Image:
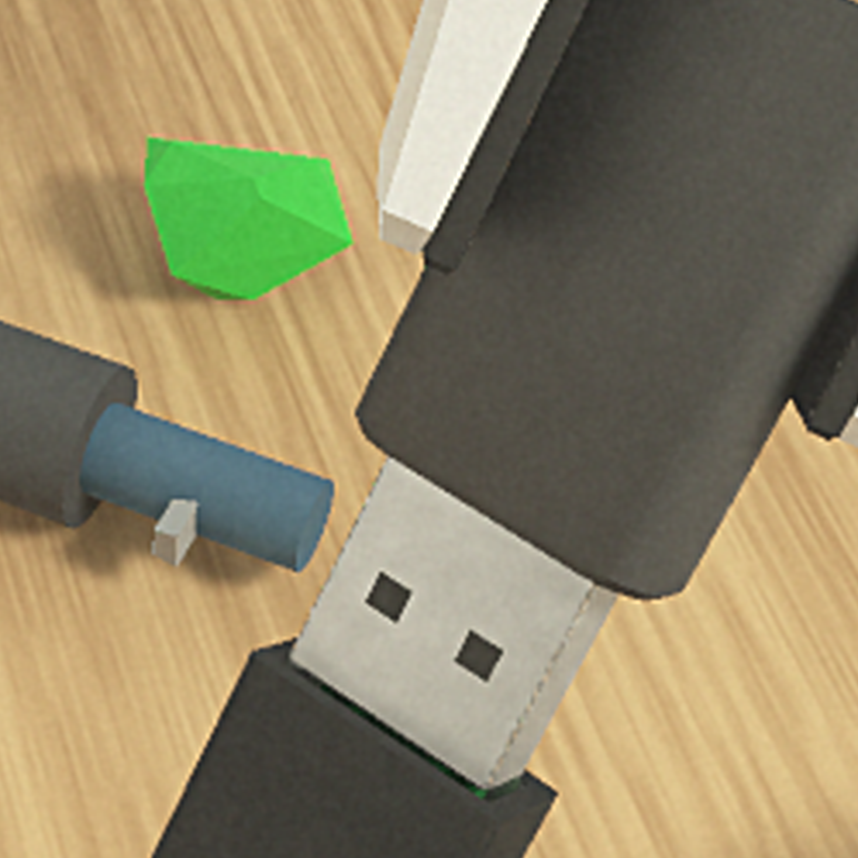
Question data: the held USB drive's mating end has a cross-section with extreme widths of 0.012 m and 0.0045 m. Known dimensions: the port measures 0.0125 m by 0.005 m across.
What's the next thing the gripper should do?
It's lined up and straight, so push it straight in.
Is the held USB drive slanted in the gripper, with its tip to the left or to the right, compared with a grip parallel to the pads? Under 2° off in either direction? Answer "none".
none
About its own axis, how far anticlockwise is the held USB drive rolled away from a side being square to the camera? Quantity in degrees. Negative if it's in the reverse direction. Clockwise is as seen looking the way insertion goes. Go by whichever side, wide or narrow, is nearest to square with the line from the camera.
-18
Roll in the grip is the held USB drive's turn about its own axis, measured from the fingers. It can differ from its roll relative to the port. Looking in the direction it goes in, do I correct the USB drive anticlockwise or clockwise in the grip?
anticlockwise
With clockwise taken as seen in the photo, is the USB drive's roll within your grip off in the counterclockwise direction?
No
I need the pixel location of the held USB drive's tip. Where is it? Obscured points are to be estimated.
(402, 718)
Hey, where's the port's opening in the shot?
(404, 722)
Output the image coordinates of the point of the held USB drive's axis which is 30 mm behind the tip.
(691, 161)
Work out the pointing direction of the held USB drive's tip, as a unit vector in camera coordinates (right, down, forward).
[-0.38, 0.85, 0.37]
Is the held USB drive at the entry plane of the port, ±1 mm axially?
yes
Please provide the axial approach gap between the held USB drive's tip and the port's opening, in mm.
0 mm
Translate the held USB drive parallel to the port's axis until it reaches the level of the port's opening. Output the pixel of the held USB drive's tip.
(401, 720)
